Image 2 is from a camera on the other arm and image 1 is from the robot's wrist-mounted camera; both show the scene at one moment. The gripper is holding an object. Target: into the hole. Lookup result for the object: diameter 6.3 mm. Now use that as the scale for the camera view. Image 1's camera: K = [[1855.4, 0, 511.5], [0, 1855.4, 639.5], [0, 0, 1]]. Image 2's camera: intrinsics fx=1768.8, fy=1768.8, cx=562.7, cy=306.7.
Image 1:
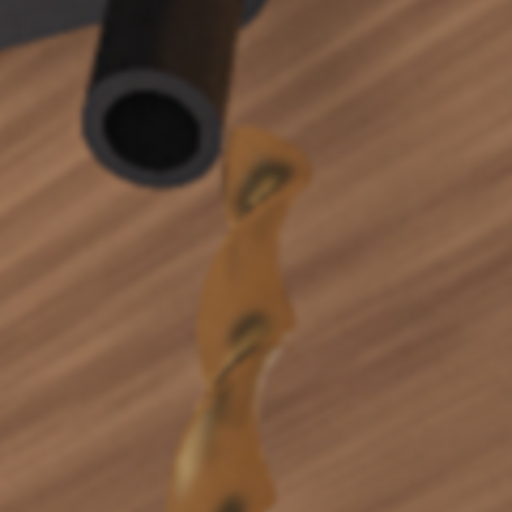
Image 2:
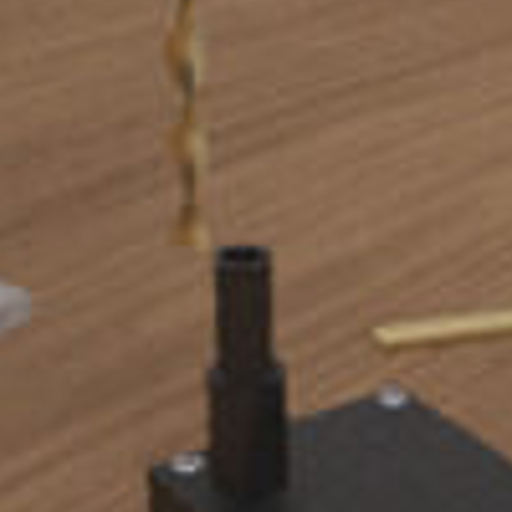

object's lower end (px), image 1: (271, 151)
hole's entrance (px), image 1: (151, 131)
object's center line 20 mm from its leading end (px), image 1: (244, 339)
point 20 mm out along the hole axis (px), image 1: (116, 319)
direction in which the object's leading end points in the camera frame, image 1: [0.00, -0.76, 0.65]
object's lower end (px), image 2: (191, 246)
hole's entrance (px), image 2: (242, 255)
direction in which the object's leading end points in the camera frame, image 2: [-0.06, 0.90, 0.43]
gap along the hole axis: 3 mm
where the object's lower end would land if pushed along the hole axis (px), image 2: (191, 262)
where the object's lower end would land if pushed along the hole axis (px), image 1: (274, 125)

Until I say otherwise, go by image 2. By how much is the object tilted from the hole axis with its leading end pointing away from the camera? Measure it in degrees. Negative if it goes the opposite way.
1.0

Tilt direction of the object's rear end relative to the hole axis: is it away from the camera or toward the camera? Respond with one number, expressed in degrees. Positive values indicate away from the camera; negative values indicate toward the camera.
-1.0

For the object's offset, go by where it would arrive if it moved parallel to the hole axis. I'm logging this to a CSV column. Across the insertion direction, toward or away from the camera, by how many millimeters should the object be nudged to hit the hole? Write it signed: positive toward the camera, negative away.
-2

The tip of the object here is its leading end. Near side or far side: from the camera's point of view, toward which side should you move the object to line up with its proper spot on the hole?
Far side

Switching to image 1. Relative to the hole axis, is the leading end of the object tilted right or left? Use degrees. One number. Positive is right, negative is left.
0.8
